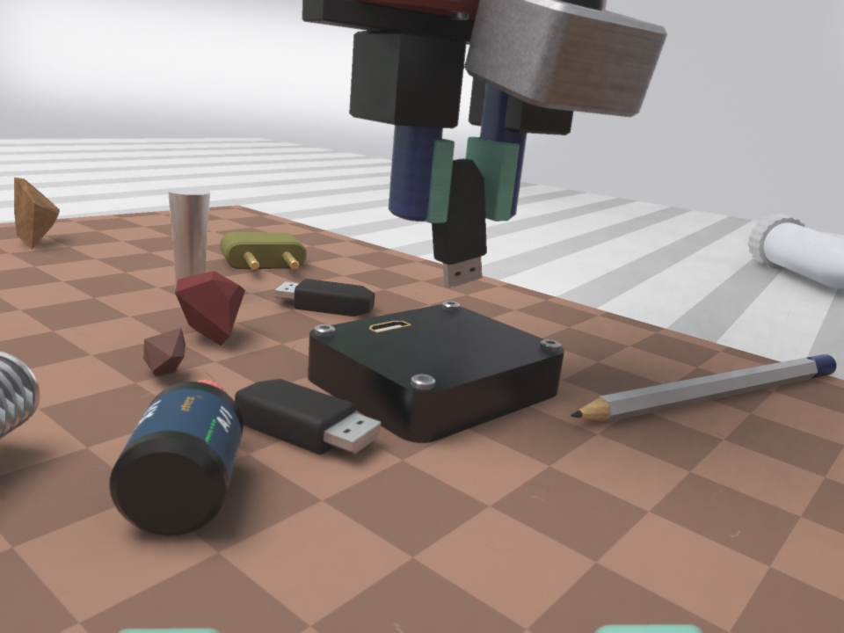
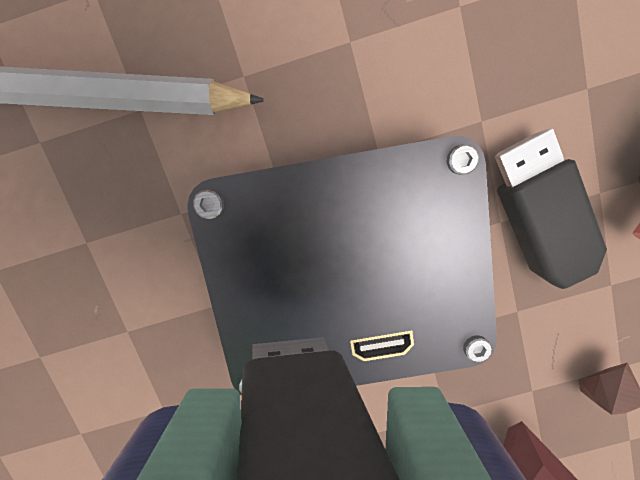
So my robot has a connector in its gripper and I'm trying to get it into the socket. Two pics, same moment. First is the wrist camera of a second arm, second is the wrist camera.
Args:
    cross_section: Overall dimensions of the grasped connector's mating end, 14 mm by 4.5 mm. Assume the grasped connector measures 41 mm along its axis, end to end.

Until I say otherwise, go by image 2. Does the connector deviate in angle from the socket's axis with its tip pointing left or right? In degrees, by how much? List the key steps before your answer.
Tip at (288, 350)
20 mm back along its center line: (303, 427)
If it were straight, that would be at (278, 426)
The difference has a component of 24.6 px right
At about 7.1 px/mm, that's 24.6 / 7.1 = 3.5 mm
Its rear end leans asin(3.5 / 20) = 10° that way, so its tip points left
Final answer: Left, 10°
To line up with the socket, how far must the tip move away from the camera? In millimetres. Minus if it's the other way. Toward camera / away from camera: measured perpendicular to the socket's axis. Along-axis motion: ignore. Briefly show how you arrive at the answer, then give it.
Image 2: tip at (288, 350), socket at (382, 346)
Image 1: tip at (461, 281), socket at (388, 325)
Let g be the gap along the axis, d the offset away from image 2's camera, and s the offset to the right in image 2
s ≈ -20.8 mm
In image 2 it looks -5.3 mm out along the axis: 0.53 g + 0.83 d + 0.19 s = -5.3
In image 1 it looks 17.0 mm out along the axis: 0.94 g + 0.25 d - 0.21 s = 17.0
Solving: g = 16.7 mm, d = -12.3 mm
Final answer: +12.3
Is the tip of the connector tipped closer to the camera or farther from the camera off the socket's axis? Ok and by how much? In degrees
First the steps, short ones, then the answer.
Tip at (288, 350)
20 mm back along its center line: (303, 427)
If it were straight, that would be at (278, 426)
The difference has a component of 6.3 px farther from the camera
At about 6.17 px/mm, that's 6.3 / 6.17 = 1.0 mm
Its rear end leans asin(1.0 / 20) = 3° that way, so its tip points closer to the camera
Final answer: Closer, 3°
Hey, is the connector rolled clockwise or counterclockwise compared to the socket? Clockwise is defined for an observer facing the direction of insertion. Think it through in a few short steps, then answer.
Across its tip, its midline runs from (252, 353) to (323, 346)
Matched to the socket, that would run from (253, 359) to (322, 341)
So it's rolled about 10° clockwise
Final answer: Clockwise
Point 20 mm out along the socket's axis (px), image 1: (393, 269)
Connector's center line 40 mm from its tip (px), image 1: (455, 164)
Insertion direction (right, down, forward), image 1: [-0.09, 0.95, 0.31]
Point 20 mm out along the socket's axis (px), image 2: (403, 400)
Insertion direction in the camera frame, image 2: [-0.02, -0.21, 0.98]
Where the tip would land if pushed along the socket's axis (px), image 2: (293, 314)
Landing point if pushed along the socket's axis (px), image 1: (456, 327)
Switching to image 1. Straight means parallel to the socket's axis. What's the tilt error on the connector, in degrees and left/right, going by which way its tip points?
9° right
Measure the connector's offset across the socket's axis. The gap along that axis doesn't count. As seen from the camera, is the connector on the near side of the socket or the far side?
far
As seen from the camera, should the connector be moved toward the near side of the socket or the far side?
near
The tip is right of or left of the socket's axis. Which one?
Right
